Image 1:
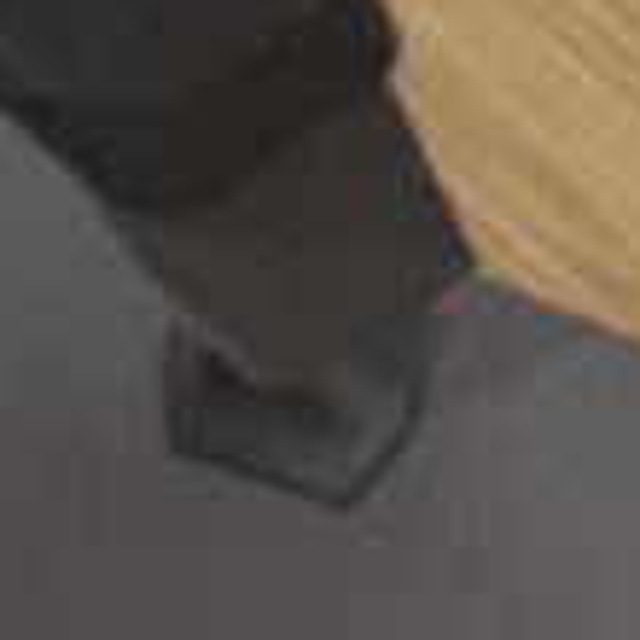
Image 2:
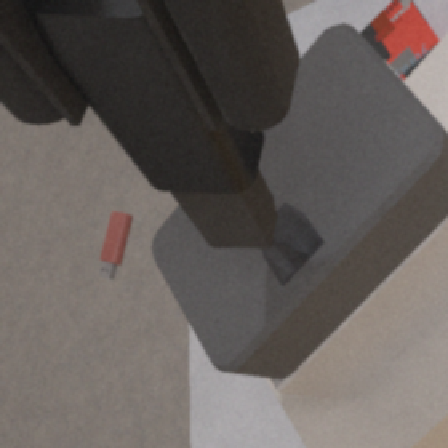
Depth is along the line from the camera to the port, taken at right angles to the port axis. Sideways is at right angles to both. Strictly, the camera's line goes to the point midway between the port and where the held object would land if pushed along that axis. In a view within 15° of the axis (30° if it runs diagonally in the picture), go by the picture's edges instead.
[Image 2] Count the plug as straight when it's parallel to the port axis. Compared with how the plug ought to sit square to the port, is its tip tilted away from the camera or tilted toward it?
Away from the camera
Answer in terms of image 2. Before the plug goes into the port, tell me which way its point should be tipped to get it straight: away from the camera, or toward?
Toward
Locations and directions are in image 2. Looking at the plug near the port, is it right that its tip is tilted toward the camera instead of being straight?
No
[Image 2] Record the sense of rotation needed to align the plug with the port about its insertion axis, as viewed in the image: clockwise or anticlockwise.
anticlockwise
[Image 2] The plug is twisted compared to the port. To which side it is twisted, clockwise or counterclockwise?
Clockwise
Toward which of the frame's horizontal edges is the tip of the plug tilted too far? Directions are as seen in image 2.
Toward the bottom edge
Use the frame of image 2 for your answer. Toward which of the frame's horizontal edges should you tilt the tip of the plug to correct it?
Toward the top edge
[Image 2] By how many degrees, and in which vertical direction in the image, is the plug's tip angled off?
26.4° down
